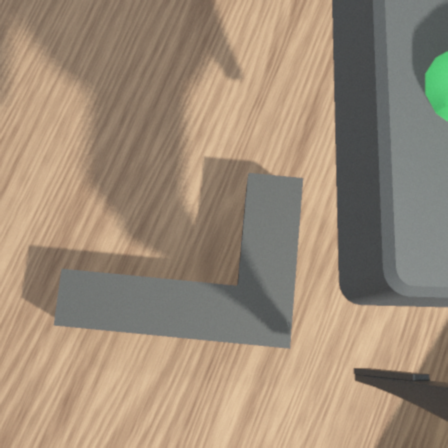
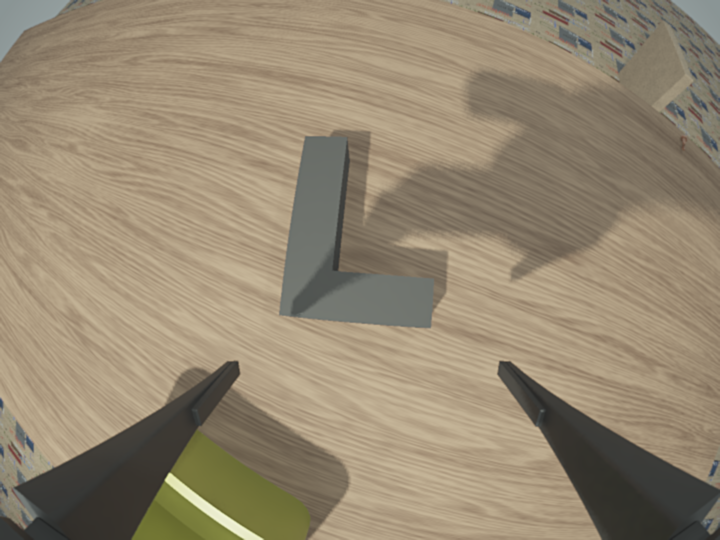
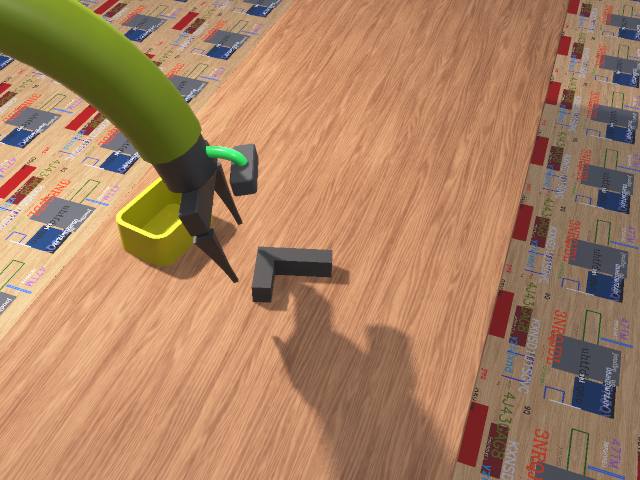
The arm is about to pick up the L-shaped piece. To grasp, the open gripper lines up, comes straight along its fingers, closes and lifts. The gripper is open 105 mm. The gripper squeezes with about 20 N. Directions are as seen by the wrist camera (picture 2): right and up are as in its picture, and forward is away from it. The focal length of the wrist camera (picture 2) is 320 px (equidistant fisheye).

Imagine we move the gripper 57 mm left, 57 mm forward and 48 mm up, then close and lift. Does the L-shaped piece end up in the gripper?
Yes

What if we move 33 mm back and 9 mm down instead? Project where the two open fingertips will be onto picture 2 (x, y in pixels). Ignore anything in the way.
(207, 421) and (533, 421)
